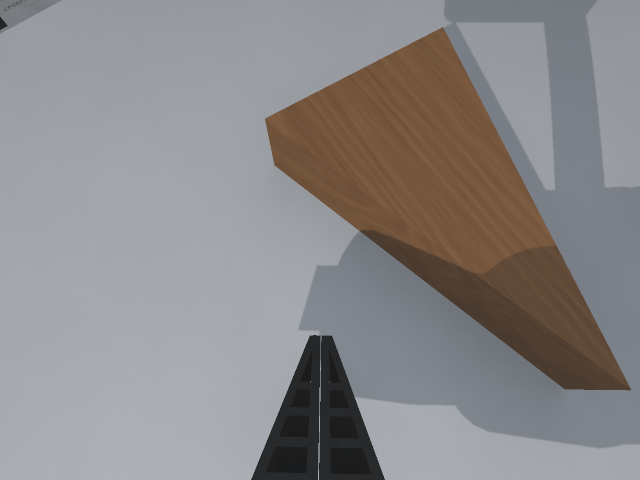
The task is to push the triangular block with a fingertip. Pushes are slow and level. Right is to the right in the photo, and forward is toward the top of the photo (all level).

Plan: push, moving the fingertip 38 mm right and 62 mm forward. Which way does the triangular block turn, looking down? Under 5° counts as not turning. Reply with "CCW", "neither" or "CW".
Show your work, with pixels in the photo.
The push goes from (320, 347) to (429, 161).
In the photo, it goes mostly up.
The center of mass is at (420, 179). Projected to the push's height, it's at (423, 174).
The push's line passes through the center of mass.
Pushing up, through the center of mass, slides it with almost no turn.
Answer: neither
